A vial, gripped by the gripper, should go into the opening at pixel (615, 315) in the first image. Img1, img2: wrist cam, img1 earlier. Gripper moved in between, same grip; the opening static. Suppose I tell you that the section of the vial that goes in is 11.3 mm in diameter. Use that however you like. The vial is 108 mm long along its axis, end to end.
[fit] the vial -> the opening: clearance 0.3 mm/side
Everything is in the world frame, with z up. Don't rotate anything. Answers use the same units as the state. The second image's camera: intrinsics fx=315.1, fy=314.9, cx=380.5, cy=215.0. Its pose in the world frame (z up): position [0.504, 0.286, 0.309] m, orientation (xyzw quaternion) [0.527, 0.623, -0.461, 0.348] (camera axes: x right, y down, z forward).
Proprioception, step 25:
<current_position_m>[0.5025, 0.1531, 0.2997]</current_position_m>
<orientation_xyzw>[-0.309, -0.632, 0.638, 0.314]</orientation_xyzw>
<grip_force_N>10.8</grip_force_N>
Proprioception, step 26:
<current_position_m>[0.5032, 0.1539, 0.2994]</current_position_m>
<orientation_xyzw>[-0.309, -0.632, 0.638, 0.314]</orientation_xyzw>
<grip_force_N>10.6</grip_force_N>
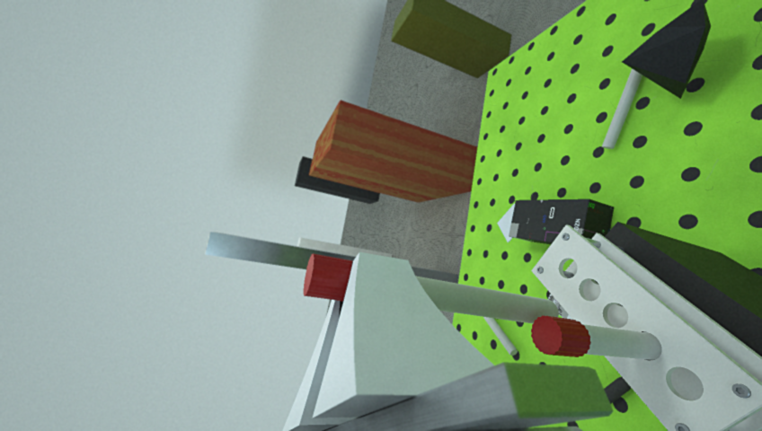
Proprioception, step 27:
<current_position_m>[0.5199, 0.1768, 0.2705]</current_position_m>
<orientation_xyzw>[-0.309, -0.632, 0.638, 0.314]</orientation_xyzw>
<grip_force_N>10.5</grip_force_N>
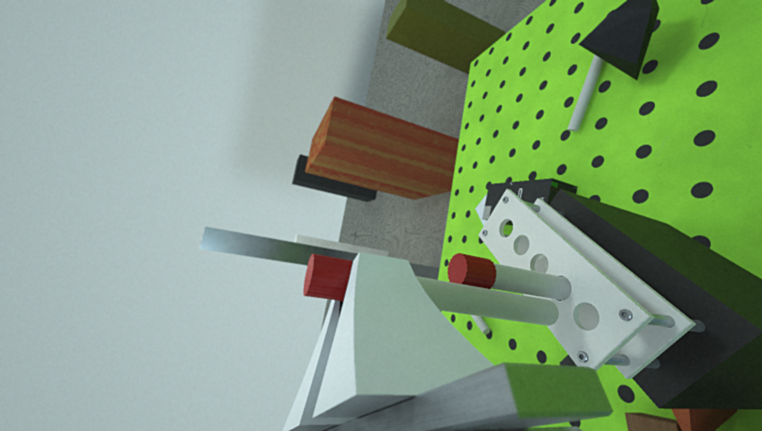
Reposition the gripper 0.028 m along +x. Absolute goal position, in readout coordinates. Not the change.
[0.5479, 0.1768, 0.2705]
